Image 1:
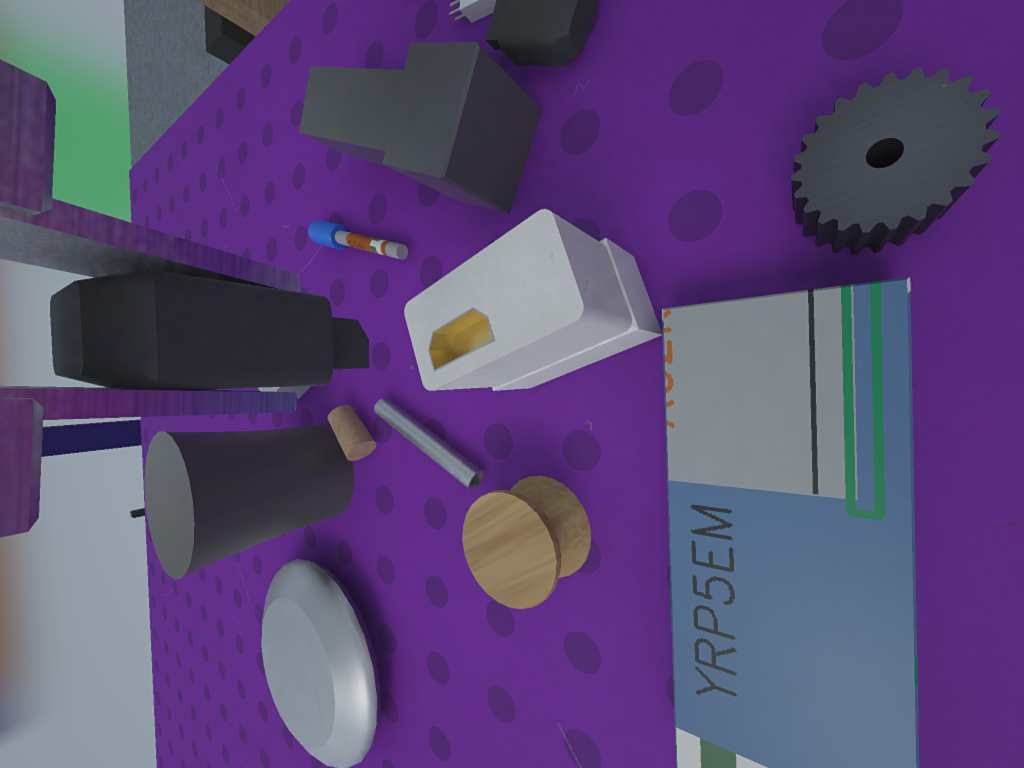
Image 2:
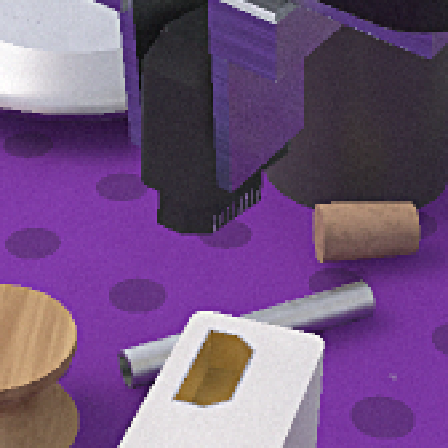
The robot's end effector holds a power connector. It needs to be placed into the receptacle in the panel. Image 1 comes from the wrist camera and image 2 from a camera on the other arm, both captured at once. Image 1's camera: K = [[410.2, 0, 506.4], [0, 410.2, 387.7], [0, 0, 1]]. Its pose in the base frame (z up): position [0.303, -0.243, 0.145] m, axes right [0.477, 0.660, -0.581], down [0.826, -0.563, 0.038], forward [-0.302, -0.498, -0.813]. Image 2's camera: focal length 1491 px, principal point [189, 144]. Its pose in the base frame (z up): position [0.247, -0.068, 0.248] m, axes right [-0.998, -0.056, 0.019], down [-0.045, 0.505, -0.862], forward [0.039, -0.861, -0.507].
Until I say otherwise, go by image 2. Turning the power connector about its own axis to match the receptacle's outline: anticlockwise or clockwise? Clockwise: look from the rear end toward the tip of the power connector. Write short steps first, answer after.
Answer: Across its tip, its midline runs from [195, 199] to [236, 217]
Matched to the receptacle, that would run from [191, 203] to [240, 213]
So it's rolled about 20° clockwise
=> anticlockwise
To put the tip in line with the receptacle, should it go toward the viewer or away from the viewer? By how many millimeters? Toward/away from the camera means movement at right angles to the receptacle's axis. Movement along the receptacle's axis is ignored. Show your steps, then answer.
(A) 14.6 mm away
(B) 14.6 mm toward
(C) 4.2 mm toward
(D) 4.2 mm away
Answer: Image 2: tip at [215, 208], receptacle at [217, 369]
Image 1: tip at [336, 345], receptacle at [457, 338]
Let g be the gap along the axis, d the offset away from image 2's camera, and s the offset to the right in image 2
s ≈ -1.3 mm
In image 2 it looks 29.7 mm out along the axis: 0.78 g + 0.63 d = 29.7
In image 1 it looks 3.8 mm across the axis (down is positive): 0.68 d - 0.73 s = 3.8
Solving: g = 34.7 mm, d = 4.2 mm
=> C
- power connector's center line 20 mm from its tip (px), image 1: [230, 340]
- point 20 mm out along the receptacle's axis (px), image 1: [400, 333]
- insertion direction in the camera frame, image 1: [0.58, -0.04, 0.81]
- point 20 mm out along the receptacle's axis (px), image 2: [220, 286]
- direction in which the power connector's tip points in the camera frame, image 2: [-0.02, 0.86, 0.51]
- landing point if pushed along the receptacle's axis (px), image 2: [211, 355]
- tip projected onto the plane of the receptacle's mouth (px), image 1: [450, 351]
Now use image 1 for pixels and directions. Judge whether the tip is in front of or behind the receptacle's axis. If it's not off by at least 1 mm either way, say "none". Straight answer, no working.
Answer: behind
